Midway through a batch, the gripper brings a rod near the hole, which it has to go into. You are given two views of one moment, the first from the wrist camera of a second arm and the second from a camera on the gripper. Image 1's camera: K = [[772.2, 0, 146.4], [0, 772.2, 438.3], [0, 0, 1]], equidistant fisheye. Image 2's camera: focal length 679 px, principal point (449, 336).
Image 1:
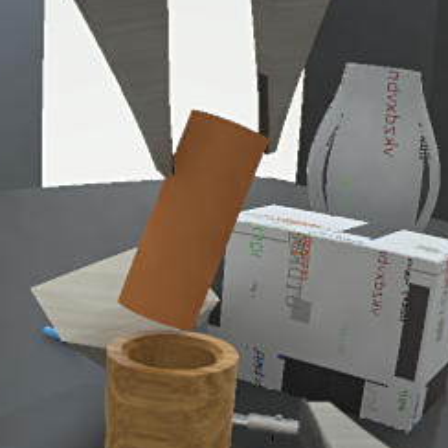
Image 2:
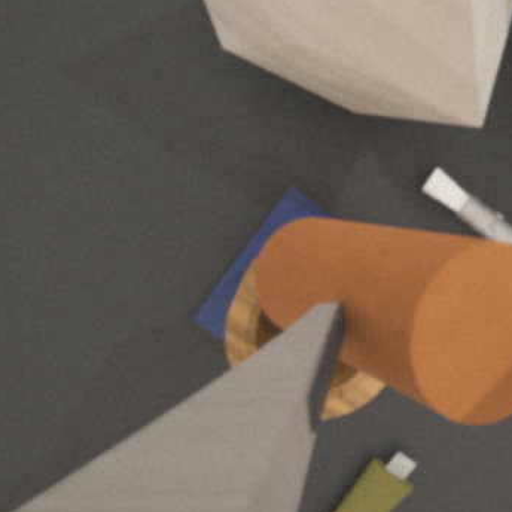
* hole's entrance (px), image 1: (172, 350)
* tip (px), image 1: (155, 314)
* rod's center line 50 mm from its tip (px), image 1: (214, 163)
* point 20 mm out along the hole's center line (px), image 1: (176, 285)
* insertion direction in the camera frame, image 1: [-0.04, 0.89, 0.45]
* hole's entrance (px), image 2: (316, 337)
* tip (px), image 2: (313, 277)
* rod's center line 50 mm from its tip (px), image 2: (440, 318)
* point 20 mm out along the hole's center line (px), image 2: (319, 361)
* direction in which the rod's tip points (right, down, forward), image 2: [-0.54, -0.19, 0.82]
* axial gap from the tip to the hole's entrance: 7 mm
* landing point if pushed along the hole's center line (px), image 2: (312, 273)
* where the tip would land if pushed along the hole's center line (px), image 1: (154, 335)
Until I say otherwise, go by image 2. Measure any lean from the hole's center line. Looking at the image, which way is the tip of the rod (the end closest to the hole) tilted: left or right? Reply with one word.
left
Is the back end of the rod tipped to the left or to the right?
right
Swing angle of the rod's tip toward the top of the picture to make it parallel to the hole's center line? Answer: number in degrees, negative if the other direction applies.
0
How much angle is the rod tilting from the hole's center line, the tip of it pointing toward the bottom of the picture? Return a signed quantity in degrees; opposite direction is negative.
0
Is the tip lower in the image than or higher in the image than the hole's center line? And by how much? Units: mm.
higher, 15 mm
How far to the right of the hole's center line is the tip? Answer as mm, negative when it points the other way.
0
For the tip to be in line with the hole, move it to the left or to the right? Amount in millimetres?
0 mm
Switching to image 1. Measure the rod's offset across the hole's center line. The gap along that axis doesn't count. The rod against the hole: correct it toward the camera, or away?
toward the camera
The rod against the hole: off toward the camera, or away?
away
